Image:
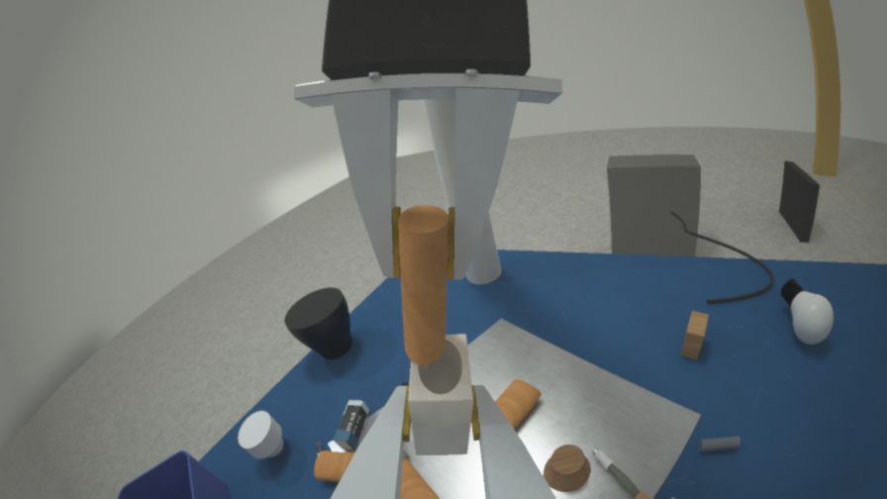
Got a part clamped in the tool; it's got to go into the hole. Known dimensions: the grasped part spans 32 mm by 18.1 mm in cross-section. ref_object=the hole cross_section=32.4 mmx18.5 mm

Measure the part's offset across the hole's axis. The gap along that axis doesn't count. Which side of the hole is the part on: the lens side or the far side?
the far side

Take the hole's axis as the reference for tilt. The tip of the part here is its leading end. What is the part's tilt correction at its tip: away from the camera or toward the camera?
The tip needs 2.8° away from the camera.

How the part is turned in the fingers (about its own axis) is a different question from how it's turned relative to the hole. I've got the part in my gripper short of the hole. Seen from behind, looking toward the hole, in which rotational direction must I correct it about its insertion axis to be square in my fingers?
Clockwise

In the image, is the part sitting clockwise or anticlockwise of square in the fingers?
anticlockwise

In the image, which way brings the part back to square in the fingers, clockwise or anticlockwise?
clockwise

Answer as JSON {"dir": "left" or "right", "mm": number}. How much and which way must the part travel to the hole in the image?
{"dir": "right", "mm": 6.1}
